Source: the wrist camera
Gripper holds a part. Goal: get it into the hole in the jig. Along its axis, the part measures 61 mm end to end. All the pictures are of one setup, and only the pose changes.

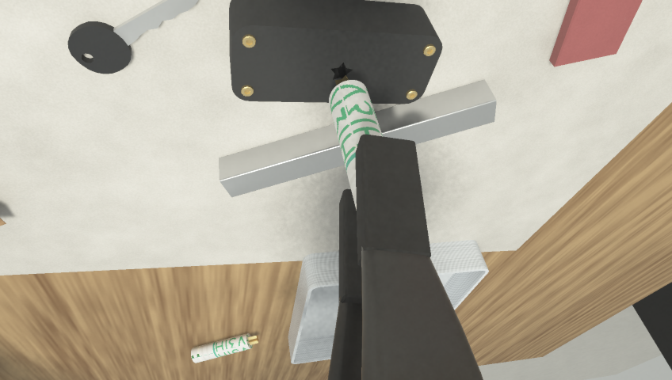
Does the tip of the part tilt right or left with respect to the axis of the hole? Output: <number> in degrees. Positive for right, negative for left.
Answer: 0
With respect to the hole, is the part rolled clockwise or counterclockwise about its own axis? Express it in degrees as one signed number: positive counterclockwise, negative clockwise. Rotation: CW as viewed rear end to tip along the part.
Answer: 0
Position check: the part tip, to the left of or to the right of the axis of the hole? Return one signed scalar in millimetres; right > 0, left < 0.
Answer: -0.2

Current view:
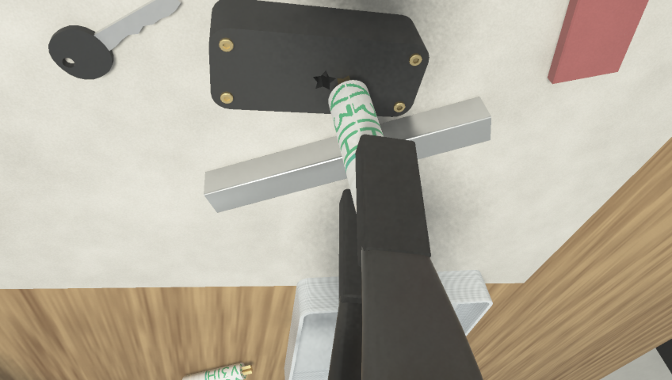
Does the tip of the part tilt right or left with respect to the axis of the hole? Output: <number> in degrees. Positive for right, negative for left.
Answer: -2
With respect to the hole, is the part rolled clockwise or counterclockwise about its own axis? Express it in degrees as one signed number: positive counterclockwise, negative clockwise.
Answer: -17
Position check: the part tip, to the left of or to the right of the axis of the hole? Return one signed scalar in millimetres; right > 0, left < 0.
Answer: 6.7

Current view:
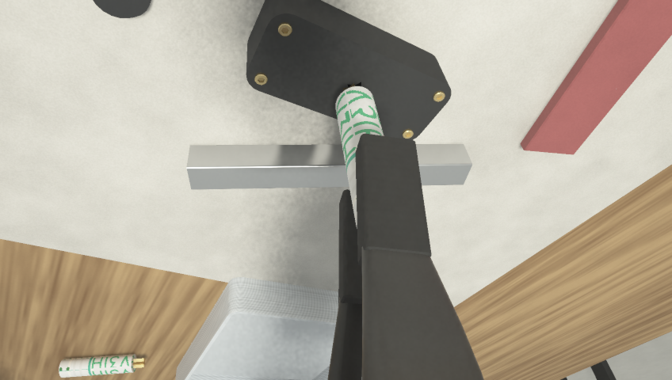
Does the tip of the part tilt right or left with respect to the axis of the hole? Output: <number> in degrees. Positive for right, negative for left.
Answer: 0
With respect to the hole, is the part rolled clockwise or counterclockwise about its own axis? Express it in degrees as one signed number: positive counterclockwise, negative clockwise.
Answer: 19
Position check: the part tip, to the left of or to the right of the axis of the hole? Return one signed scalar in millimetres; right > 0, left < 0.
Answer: -1.3

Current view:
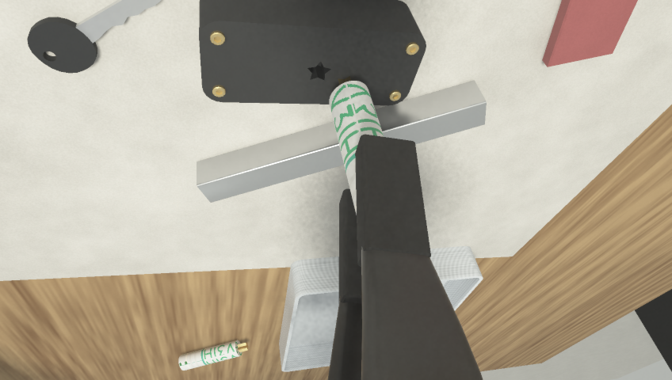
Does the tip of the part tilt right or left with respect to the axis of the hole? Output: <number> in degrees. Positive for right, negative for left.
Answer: 0
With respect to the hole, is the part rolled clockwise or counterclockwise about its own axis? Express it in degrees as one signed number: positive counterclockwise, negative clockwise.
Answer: -18
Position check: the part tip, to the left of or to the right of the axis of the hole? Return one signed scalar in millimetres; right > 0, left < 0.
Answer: 7.7

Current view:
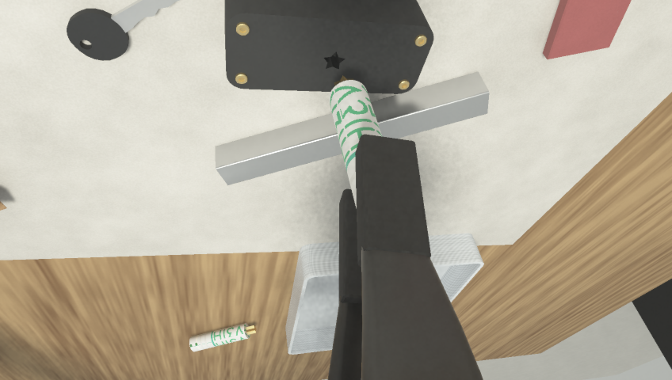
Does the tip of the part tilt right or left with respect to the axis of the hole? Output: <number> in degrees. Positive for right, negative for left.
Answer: -1
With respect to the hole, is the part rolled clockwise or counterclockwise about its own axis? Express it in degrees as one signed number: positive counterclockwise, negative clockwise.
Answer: 17
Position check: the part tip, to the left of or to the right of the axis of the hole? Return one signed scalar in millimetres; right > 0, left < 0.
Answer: 1.5

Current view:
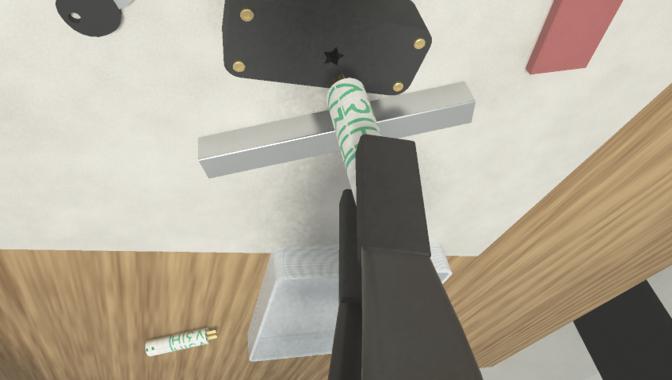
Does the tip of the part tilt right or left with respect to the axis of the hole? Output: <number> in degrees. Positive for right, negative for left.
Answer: -1
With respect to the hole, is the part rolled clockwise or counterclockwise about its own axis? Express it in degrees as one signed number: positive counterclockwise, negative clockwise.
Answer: 12
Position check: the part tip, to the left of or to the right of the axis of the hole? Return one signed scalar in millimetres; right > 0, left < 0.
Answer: 0.2

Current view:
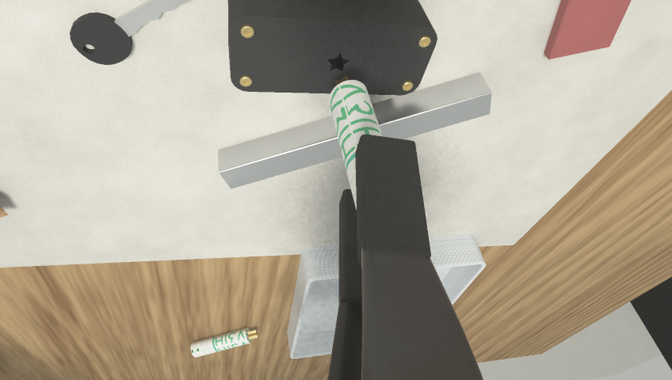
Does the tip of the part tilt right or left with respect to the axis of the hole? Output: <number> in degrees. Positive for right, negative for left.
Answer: 0
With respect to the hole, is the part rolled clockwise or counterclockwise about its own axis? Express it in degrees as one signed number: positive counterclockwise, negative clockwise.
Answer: 0
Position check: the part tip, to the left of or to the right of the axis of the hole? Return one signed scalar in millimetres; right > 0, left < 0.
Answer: 0.0

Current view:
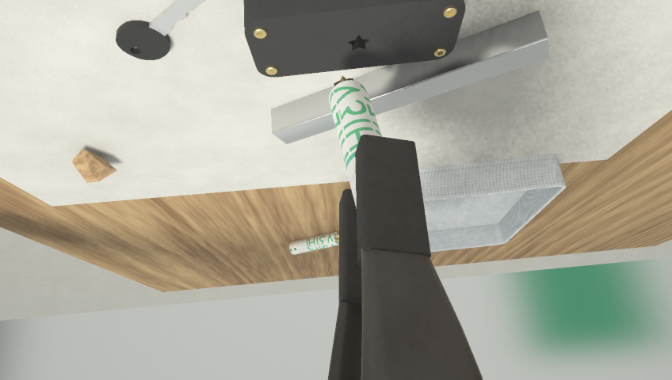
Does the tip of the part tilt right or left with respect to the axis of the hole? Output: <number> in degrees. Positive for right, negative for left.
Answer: -7
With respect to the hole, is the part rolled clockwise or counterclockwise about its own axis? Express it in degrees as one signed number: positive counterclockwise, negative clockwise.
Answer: 6
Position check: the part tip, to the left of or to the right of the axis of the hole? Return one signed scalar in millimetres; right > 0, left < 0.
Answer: -7.1
